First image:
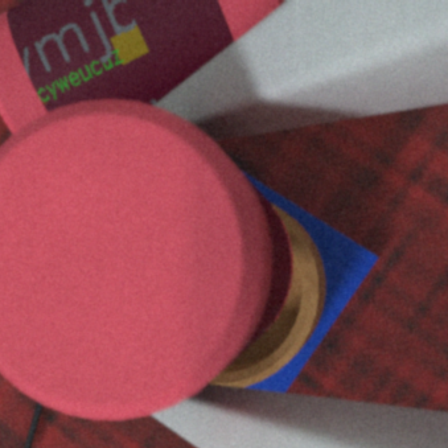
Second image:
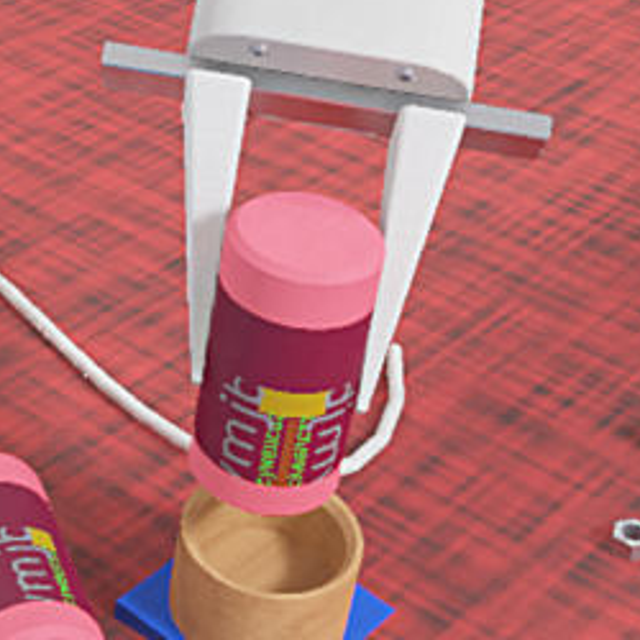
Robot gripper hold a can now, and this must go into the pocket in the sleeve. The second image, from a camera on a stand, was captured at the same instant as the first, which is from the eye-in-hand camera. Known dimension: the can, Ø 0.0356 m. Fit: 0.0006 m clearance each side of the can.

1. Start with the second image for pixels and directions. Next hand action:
Tilt the can's rear end 3° nearer to the camera, pivoting on its leading end. Shift the can 0.0050 m to the right. Then push it straight in.
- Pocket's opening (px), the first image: [215, 289]
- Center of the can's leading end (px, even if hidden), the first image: [200, 266]
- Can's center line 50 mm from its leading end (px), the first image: [136, 263]
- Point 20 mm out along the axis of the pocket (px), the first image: [194, 292]
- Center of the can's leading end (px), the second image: [262, 470]
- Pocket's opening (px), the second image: [272, 531]
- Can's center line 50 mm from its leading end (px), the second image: [295, 295]
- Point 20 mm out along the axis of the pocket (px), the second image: [284, 468]
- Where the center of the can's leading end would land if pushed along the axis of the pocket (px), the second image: [251, 525]
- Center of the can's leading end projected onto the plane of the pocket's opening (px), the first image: [218, 266]
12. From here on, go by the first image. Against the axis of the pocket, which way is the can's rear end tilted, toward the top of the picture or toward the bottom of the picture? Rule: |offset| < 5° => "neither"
neither
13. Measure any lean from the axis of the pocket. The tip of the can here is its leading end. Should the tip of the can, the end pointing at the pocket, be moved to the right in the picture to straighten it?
Yes
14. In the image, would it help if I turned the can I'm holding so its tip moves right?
Yes
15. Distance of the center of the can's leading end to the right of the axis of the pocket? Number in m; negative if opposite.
0.0007
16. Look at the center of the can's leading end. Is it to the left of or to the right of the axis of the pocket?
Right
